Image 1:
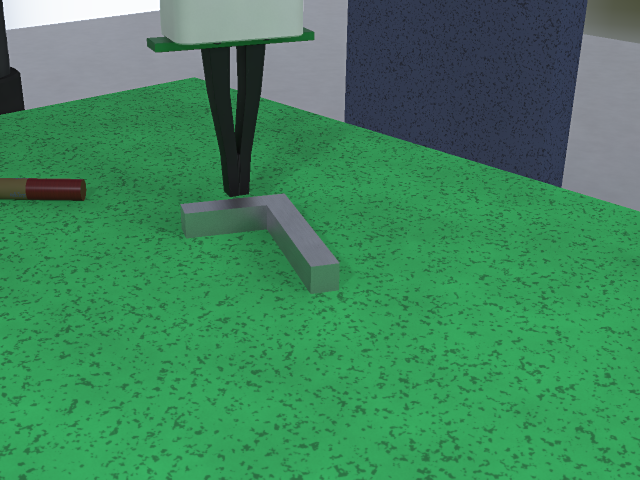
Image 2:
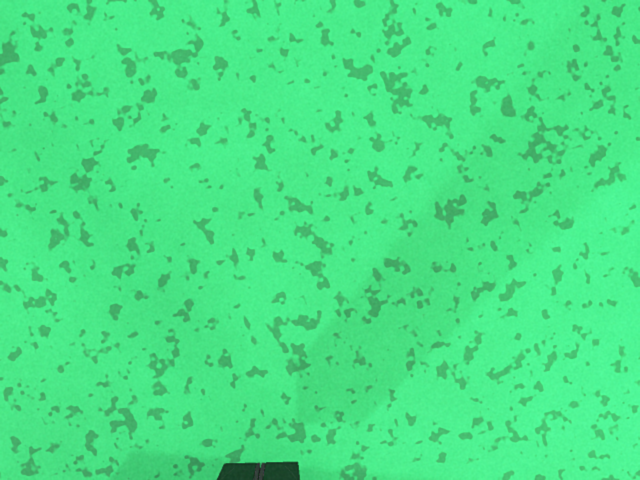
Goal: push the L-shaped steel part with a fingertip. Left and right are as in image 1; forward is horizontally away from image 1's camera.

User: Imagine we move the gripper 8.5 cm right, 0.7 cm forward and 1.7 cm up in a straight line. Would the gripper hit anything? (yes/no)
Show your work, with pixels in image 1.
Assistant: Path of the gripper's tip: (236, 192) to (354, 169)
Height above the table: 1.3 cm to 3.0 cm
Nothing is in the way.
Answer: no
